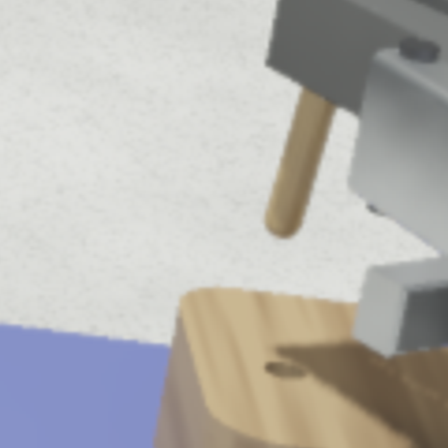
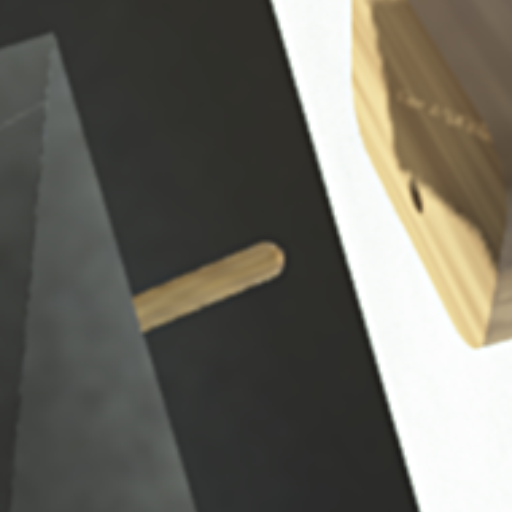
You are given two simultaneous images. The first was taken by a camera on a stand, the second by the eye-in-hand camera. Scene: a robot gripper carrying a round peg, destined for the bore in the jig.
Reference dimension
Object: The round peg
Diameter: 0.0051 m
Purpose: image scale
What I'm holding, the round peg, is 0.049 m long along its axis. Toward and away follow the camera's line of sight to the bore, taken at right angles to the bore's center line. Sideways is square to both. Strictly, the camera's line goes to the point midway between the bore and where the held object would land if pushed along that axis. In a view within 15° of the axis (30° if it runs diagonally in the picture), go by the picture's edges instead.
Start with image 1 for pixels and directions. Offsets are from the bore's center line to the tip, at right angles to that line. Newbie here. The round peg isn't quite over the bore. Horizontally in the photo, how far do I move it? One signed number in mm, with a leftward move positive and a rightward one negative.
-4.1 mm
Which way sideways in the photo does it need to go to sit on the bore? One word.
right
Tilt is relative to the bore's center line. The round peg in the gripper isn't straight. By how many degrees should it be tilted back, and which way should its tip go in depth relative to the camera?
10°, tip toward the camera
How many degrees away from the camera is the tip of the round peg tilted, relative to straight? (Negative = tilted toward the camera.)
10°
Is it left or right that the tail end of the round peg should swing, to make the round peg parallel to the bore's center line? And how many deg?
Left, 4°
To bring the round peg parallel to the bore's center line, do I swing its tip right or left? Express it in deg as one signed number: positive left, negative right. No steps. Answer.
-4
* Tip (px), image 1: [278, 235]
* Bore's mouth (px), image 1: [284, 370]
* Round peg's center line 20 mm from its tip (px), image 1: [314, 113]
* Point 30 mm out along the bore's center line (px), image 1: [324, 174]
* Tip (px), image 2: [280, 254]
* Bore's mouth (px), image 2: [415, 195]
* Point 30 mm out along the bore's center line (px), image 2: [214, 253]
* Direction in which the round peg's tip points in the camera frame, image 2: [0.92, -0.39, 0.03]
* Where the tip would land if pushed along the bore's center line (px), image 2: [415, 216]
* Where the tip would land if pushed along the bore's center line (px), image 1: [253, 367]
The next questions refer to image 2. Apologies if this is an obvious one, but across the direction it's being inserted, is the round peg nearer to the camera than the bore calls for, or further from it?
further
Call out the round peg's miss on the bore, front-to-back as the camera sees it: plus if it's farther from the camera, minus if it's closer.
+3.2 mm
